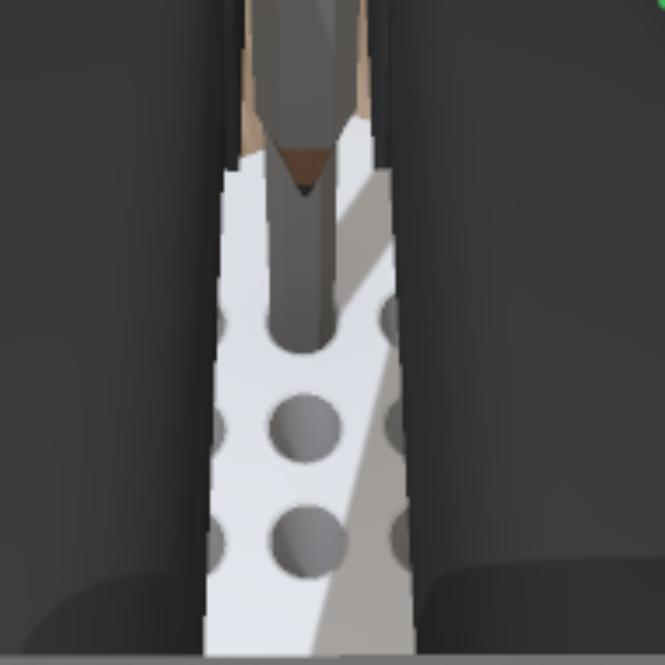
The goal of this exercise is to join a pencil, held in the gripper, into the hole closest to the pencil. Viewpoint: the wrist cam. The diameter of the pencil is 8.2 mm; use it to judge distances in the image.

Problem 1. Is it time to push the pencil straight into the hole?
Yes. It's lined up and straight, so slide it straight in.
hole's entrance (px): (307, 539)
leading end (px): (305, 192)
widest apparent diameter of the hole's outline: 75 px
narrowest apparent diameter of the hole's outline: 73 px
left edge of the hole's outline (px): (270, 539)
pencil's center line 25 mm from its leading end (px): (305, 29)
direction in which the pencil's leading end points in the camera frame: [0.01, 0.59, 0.81]
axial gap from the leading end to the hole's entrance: 84.2 mm
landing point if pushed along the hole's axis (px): (307, 540)
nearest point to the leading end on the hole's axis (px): (305, 191)
